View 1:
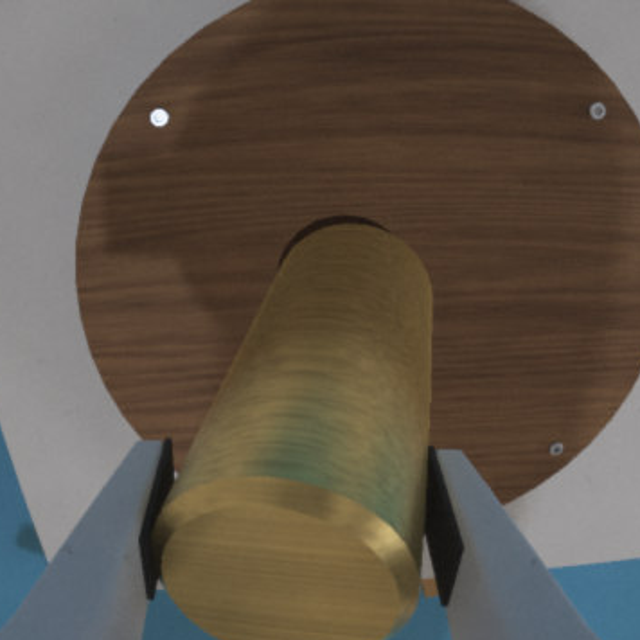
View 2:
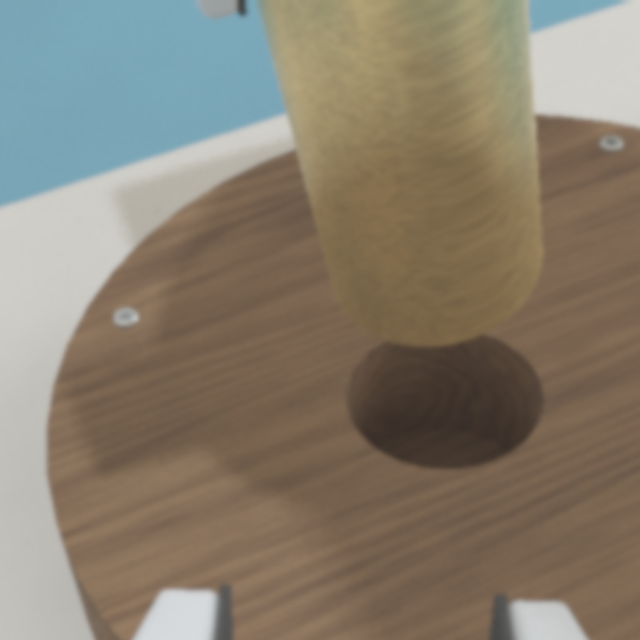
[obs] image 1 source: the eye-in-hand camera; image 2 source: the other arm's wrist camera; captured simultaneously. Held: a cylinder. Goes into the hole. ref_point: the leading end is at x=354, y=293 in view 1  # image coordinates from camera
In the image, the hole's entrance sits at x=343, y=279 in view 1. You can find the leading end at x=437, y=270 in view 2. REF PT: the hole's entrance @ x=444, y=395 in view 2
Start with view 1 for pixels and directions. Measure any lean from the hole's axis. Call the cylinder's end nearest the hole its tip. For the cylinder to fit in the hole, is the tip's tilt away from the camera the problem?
No

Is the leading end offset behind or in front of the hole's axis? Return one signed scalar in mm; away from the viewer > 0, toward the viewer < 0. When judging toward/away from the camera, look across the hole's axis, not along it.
-4.5

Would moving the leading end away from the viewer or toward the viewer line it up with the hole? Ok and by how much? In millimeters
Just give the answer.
away, 4.5 mm

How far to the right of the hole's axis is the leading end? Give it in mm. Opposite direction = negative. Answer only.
1.6

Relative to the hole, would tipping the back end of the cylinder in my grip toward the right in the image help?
Yes

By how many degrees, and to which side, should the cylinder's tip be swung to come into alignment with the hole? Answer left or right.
12 degrees, left
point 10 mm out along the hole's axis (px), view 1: x=347, y=295
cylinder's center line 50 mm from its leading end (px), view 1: x=314, y=453
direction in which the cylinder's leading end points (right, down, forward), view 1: [0.19, -0.60, 0.78]
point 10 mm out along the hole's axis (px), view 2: x=446, y=348
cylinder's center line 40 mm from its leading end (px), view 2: x=400, y=47
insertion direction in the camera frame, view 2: [0.03, 0.60, 0.80]
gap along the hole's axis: 21.0 mm
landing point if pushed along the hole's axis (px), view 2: x=433, y=374
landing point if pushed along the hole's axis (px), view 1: x=346, y=259
